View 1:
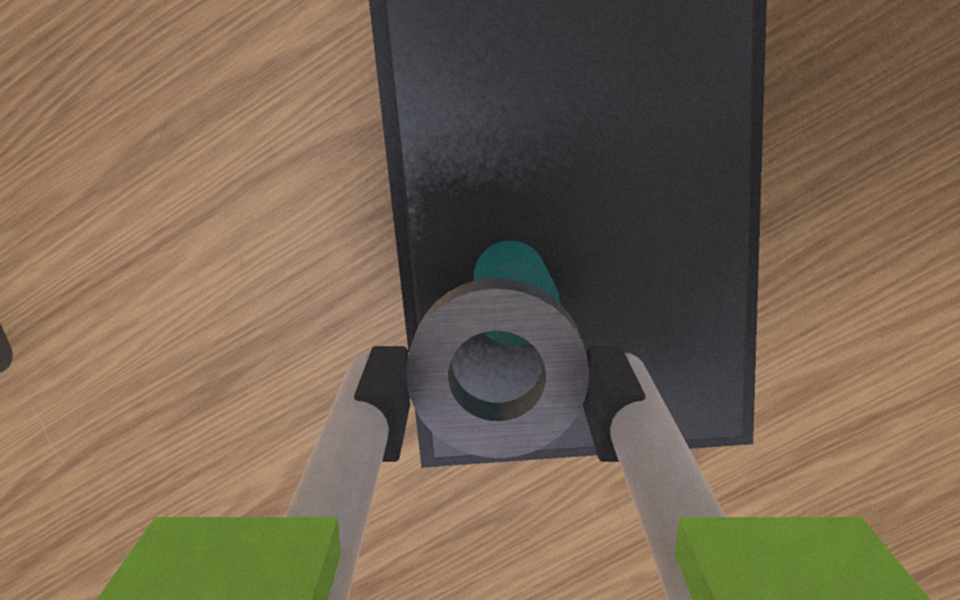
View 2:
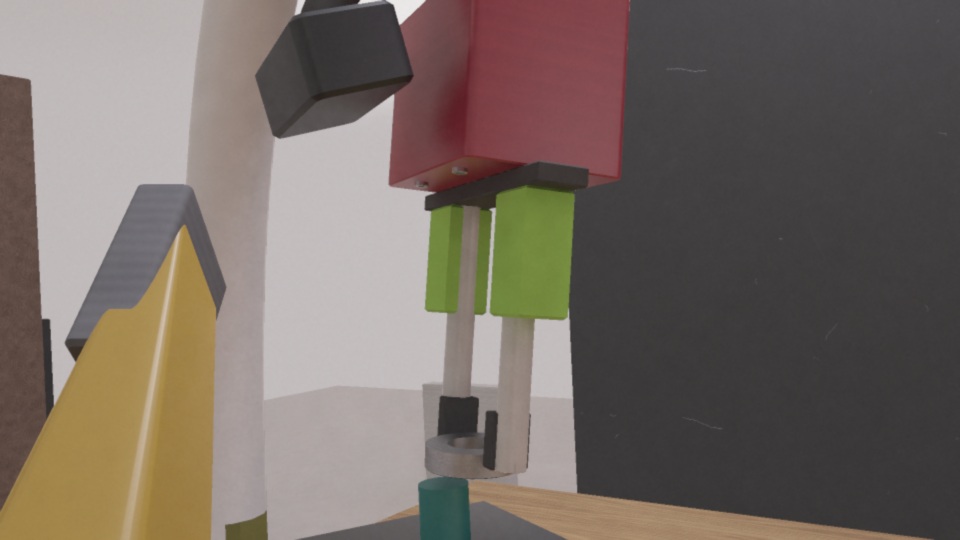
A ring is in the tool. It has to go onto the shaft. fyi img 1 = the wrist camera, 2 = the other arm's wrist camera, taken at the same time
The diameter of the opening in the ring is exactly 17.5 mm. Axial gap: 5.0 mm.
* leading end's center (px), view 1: [497, 360]
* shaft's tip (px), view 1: [516, 304]
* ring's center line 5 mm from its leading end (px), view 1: [497, 370]
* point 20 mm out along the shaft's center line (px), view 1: [522, 335]
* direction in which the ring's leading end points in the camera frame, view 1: [0.04, -0.28, 0.96]
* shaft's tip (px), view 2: [443, 483]
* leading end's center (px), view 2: [473, 466]
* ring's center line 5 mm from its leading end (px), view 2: [473, 451]
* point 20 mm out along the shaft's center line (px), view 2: [440, 422]
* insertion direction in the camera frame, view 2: [0.05, 1.00, 0.00]
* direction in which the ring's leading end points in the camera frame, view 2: [-0.01, 1.00, 0.02]
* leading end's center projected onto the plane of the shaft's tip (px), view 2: [474, 481]
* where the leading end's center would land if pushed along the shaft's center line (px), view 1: [496, 351]
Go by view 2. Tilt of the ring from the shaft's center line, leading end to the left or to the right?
left
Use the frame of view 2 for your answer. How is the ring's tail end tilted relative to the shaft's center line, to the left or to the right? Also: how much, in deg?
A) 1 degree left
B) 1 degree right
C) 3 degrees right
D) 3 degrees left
C
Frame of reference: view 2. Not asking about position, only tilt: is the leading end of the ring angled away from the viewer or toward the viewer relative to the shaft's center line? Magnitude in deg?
1 degree away
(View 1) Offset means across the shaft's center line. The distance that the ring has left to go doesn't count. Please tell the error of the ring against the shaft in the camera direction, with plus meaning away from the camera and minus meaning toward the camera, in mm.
+9.0 mm
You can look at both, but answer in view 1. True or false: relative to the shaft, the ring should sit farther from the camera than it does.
False
